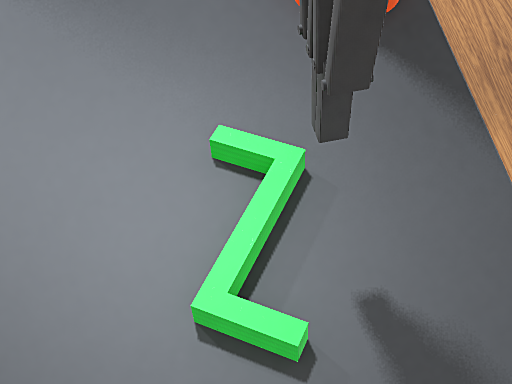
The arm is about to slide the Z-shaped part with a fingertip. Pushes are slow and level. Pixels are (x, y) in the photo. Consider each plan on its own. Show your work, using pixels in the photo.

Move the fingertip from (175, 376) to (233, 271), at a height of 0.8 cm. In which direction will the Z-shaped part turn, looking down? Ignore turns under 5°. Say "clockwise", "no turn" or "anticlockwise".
Center of mass: (253, 229)
Looking along the push, its line passes 0.1 cm right of the center of mass.
That leaves almost no lever to turn it.
Answer: no turn

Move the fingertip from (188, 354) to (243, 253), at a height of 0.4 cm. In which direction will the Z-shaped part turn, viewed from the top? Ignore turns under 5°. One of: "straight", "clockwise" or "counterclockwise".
Center of mass: (253, 229)
The line of the push goes through the center of mass.
That leaves almost no lever to turn it.
Answer: straight

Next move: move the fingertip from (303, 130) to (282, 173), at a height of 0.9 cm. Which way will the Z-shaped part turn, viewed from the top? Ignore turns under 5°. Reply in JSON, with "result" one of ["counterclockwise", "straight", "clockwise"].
Center of mass: (253, 229)
Looking along the push, its line passes 0.1 cm left of the center of mass.
That leaves almost no lever to turn it.
Answer: {"result": "straight"}

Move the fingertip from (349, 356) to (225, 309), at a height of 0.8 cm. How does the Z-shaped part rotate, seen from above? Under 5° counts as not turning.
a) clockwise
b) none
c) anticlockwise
Center of mass: (253, 229)
Looking along the push, its line passes 5.4 cm left of the center of mass.
Pushing on the left turns it clockwise.
Answer: a

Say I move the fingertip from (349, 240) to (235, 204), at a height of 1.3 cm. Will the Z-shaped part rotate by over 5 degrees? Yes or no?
Center of mass: (253, 229)
Looking along the push, its line passes 1.0 cm right of the center of mass.
Pushing on the right turns it counterclockwise.
Answer: Yes
